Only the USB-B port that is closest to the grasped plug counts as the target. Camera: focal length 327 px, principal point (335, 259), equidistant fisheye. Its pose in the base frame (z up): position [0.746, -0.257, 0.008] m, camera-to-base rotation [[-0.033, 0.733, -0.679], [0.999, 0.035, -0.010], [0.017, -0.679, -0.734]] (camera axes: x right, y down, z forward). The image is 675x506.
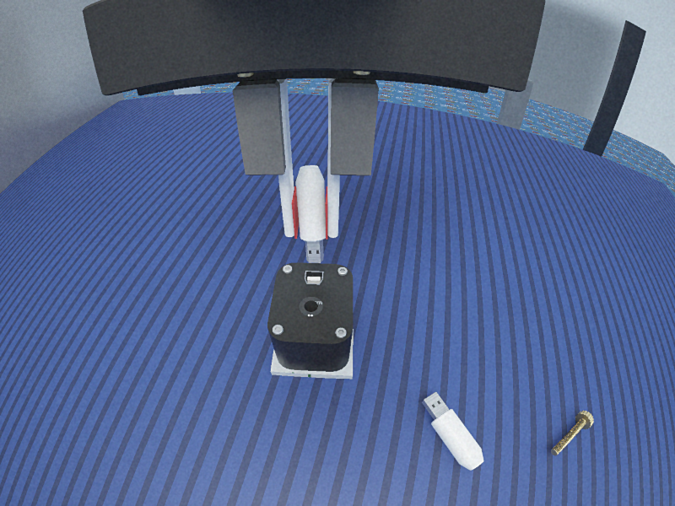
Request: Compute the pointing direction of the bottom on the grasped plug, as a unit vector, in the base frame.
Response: [0.34, 0.06, -0.94]
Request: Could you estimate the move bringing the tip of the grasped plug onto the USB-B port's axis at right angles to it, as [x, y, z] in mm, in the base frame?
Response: [-0.1, -1.1, 0.0]
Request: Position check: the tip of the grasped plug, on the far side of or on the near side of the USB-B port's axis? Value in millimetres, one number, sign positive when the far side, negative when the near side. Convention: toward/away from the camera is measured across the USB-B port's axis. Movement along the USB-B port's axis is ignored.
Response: -0.2
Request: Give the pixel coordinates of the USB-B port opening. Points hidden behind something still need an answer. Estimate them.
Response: (313, 277)
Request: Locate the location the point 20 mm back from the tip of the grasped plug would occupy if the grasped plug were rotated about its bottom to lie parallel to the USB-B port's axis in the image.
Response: (313, 228)
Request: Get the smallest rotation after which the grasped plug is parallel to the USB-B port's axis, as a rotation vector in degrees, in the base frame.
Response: [-4, 20, 0]
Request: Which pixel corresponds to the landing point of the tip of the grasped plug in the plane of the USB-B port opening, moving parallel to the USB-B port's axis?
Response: (316, 277)
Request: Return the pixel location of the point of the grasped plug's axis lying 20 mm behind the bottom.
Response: (312, 220)
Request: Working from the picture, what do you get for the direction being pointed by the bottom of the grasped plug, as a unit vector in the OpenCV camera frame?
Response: [0.04, 0.89, 0.46]
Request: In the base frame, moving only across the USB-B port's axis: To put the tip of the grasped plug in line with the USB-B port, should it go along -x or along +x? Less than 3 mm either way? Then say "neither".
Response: neither
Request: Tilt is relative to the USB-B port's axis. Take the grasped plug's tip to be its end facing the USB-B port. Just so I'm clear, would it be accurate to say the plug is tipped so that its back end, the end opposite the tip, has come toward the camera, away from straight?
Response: No
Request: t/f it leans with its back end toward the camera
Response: false
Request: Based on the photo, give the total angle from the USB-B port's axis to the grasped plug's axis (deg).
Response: 20
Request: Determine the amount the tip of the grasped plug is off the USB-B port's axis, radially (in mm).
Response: 1.1
